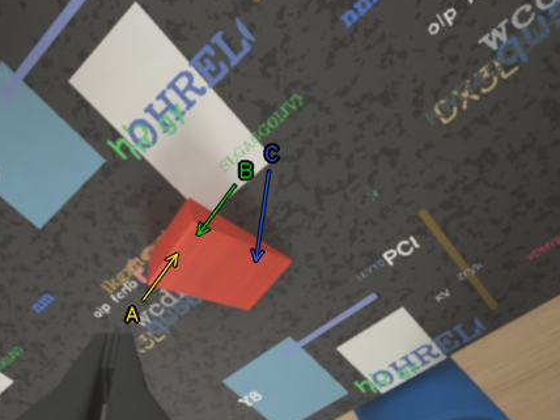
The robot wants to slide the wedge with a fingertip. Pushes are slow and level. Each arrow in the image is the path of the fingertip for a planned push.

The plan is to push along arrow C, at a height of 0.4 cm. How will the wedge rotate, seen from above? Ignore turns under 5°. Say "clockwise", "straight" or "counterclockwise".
clockwise

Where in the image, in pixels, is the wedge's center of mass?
(208, 257)

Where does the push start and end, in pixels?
From (268, 171) to (255, 261)
